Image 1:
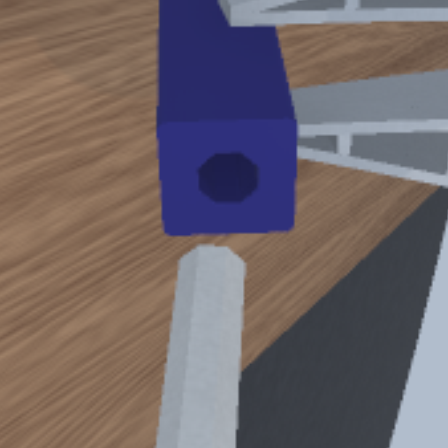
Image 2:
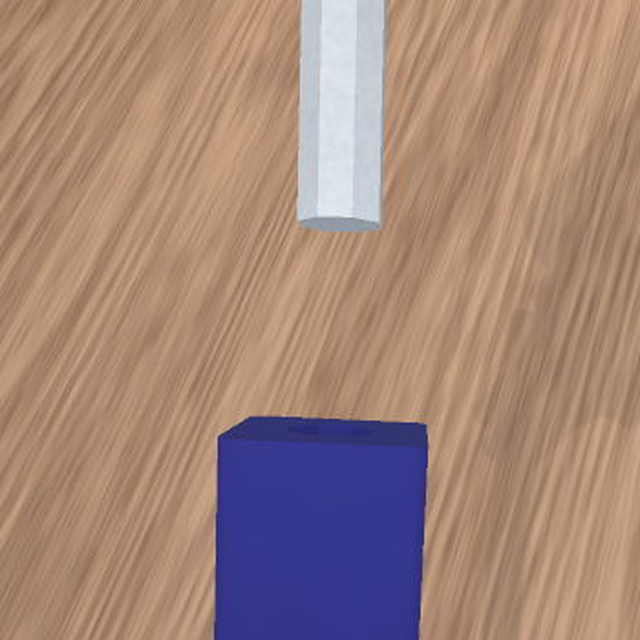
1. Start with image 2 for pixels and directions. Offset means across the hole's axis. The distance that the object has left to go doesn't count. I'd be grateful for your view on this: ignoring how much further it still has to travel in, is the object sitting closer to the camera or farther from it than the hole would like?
farther
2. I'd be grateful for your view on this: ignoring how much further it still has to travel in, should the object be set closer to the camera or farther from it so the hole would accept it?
closer
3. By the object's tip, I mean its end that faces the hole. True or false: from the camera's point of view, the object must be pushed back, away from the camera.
False
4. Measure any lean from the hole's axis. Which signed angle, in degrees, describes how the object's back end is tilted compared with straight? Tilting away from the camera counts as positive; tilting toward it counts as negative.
+5°
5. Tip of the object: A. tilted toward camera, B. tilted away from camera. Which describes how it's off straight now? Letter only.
A
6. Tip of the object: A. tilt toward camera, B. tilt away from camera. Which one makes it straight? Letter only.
B
